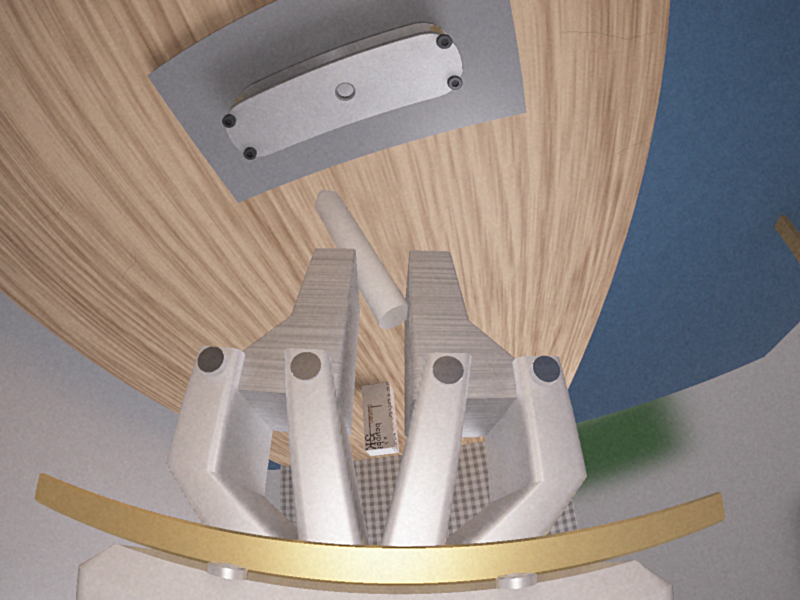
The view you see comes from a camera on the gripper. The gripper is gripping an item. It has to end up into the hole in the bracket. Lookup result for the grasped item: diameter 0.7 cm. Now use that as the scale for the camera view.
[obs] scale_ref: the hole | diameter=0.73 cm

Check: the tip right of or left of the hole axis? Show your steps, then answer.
Tip at (322, 193), hole at (345, 91)
Gap along the axis ≈ 78.9 mm
Pushed straight in, it lands at (335, 83)
Its miss has a component of 10.8 px left
Scale that way ≈ 2.35 px/mm
Offset = 10.8 / 2.35 = 4.6 mm
Final answer: Left

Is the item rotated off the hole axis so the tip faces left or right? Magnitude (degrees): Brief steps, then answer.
Tip at (322, 193)
30 mm back along its center line: (369, 273)
If it were straight, that would be at (315, 283)
The difference has a component of 53.8 px right
At about 4.83 px/mm, that's 53.8 / 4.83 = 11.1 mm
Its rear end leans asin(11.1 / 30) = 22° that way, so its tip points left
Final answer: 22° left

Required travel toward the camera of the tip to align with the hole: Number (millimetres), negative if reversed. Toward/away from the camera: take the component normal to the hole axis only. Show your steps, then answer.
Tip at (322, 193), hole at (345, 91)
Gap along the axis ≈ 78.9 mm
Pushed straight in, it lands at (335, 83)
Its miss has a component of 7.5 px toward the camera
Scale that way ≈ 2.1 px/mm
Offset = 7.5 / 2.1 = 3.6 mm
Final answer: -3.6

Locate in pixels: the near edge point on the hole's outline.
(346, 84)

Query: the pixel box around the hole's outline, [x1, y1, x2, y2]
[336, 84, 353, 99]

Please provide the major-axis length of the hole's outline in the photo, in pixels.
17

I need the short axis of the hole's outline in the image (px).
15

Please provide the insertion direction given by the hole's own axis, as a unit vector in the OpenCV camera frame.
[-0.09, -0.80, 0.59]

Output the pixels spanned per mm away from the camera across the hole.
2.1

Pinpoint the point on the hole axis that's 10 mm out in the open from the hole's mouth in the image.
(344, 100)

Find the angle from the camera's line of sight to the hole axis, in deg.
22

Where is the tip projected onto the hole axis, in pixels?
(339, 204)
